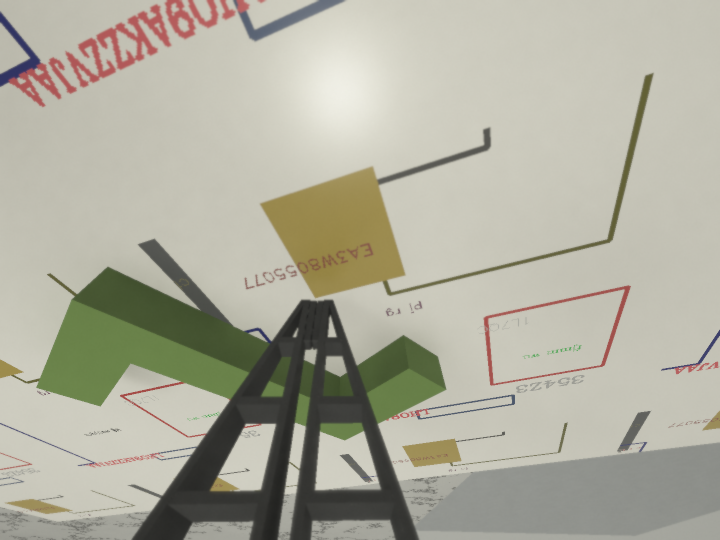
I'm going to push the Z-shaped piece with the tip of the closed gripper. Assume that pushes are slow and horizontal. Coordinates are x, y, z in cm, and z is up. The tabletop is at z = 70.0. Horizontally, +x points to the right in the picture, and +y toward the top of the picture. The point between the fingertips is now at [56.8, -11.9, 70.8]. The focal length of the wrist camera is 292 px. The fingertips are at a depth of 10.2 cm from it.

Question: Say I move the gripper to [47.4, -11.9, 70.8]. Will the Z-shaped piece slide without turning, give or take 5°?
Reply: No.
